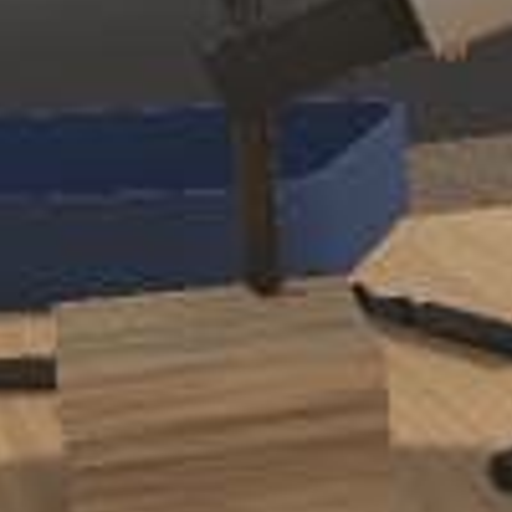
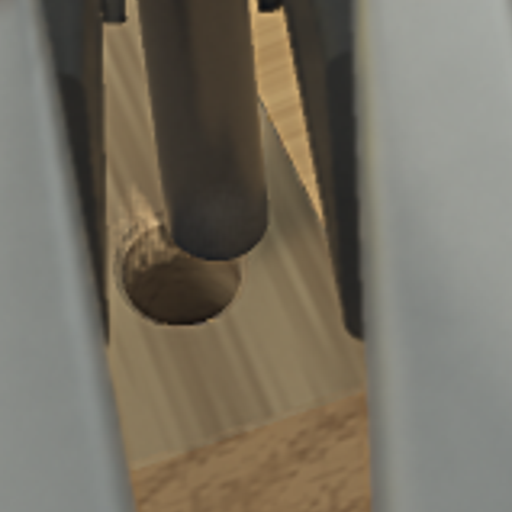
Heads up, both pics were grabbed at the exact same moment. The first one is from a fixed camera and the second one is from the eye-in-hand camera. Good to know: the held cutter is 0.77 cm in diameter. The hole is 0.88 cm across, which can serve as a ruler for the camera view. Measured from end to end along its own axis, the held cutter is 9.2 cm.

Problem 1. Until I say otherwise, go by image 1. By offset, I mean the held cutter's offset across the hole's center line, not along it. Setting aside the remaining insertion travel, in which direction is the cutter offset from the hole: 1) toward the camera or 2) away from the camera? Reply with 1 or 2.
2
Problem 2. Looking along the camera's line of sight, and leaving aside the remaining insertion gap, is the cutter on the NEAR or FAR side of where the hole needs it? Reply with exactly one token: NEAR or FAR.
FAR
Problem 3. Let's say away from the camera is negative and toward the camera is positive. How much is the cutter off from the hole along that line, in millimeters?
-3.6 mm
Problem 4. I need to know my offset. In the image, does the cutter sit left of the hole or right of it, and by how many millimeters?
Left of it, 2.7 mm
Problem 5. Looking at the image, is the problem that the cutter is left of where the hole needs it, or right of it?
It's left of it.
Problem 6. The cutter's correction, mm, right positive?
2.7 mm
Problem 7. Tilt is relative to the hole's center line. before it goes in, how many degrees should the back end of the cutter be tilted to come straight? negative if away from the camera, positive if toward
-1.6°
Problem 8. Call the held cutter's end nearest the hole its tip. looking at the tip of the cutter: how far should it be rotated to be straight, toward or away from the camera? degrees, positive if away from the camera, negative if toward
-1.6°
